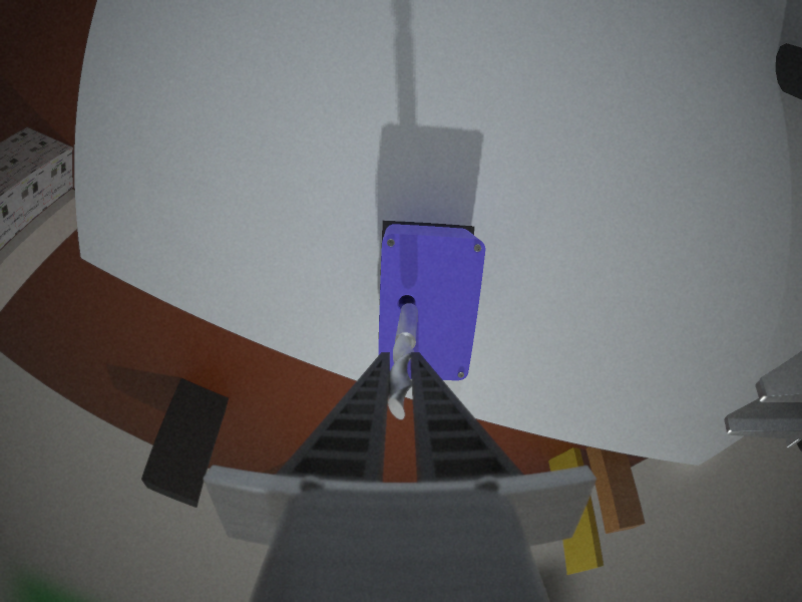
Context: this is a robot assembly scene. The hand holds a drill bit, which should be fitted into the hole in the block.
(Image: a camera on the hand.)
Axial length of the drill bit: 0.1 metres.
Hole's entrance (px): (406, 303)
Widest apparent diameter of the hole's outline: 17 px
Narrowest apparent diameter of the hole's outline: 16 px
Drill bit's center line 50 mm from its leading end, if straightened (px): (411, 347)
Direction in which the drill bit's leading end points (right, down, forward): [0.07, -0.34, 0.94]
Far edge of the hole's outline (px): (407, 311)
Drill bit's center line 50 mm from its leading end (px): (404, 347)
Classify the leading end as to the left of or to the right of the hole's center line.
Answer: Right
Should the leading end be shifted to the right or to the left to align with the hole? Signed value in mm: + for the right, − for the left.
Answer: -1
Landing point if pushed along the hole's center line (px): (409, 307)
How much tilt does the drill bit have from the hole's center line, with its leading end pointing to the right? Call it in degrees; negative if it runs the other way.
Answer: 4
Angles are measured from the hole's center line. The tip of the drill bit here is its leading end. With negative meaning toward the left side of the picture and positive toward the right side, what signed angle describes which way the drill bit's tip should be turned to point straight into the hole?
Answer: -4°
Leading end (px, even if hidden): (409, 310)
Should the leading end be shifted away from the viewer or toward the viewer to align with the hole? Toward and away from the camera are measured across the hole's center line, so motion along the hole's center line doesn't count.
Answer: Toward
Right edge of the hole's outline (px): (415, 303)
